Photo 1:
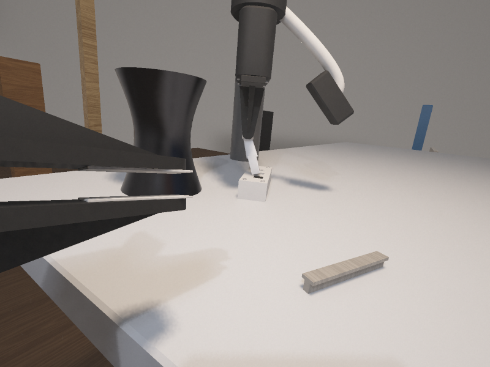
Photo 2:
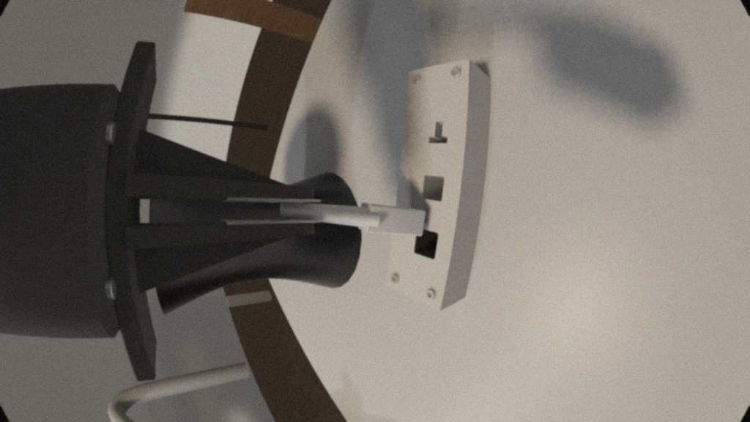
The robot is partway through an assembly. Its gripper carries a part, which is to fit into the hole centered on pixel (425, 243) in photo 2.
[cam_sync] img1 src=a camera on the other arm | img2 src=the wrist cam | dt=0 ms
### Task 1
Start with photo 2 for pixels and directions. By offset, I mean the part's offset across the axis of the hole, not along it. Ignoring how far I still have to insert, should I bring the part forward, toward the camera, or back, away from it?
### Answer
I should bring it forward.
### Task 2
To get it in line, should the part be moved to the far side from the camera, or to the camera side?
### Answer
To the camera side, 1 mm.
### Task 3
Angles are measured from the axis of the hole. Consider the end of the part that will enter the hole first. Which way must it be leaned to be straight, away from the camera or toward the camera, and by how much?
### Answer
Away from the camera, 18°
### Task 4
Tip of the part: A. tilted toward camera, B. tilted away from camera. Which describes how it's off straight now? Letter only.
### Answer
A
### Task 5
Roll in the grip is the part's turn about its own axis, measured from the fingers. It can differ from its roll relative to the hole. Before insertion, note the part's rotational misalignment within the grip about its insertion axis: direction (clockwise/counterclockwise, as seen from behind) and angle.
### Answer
Clockwise, 6°
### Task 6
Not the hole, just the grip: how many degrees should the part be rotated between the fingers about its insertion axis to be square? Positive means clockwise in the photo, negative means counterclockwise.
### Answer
-6°
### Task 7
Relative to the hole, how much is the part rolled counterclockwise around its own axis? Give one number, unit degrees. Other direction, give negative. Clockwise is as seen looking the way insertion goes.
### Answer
3
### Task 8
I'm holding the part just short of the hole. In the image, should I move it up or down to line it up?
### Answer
down
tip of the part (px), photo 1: (256, 173)
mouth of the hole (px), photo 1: (258, 177)
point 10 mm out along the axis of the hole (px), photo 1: (259, 168)
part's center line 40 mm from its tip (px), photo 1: (248, 140)
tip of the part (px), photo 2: (417, 221)
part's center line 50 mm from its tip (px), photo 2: (288, 209)
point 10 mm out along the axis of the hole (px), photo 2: (409, 246)
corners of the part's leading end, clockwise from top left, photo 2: (413, 209), (425, 211), (422, 235), (409, 231)
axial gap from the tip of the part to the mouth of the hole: 2 mm
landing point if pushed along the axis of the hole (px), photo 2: (421, 221)
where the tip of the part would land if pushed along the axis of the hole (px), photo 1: (256, 175)
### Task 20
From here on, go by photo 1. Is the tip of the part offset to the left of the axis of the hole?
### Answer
yes
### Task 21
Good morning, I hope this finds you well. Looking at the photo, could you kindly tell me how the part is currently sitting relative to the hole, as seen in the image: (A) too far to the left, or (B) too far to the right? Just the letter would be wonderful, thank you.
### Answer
A
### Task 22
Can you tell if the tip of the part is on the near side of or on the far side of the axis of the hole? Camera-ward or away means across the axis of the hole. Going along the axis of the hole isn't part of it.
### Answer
far side
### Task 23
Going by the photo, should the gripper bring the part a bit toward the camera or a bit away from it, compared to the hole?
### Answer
A bit toward the camera, 8 mm.
